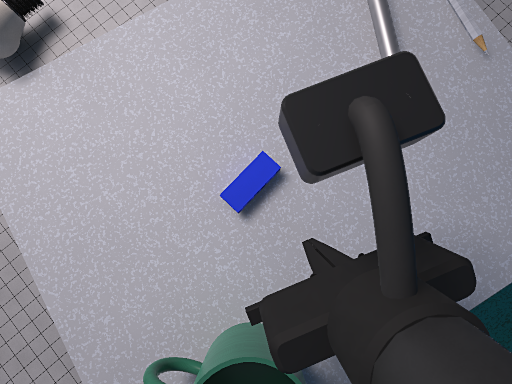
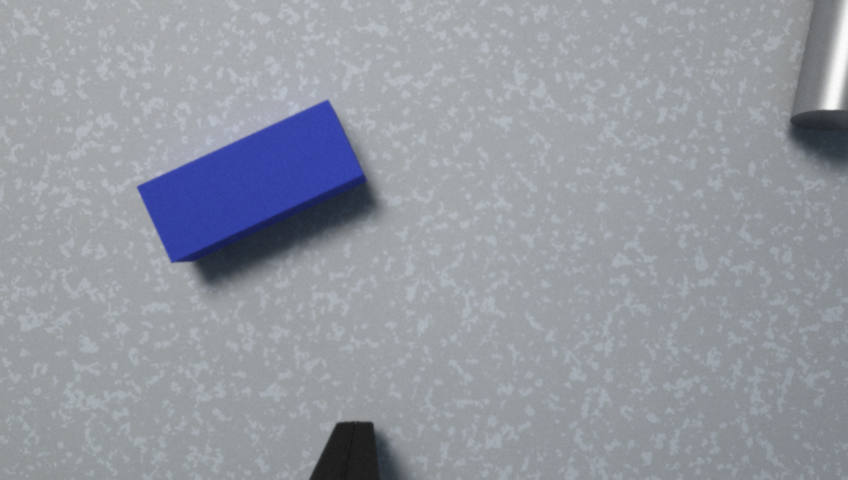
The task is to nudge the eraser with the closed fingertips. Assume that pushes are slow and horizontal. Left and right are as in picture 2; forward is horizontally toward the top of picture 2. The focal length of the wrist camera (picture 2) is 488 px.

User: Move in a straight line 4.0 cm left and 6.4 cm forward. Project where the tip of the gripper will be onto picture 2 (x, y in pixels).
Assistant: (219, 206)

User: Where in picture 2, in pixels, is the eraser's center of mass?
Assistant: (257, 183)

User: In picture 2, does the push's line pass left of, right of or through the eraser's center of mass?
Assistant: Left of it

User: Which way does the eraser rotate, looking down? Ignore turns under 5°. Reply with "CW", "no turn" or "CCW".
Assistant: CW
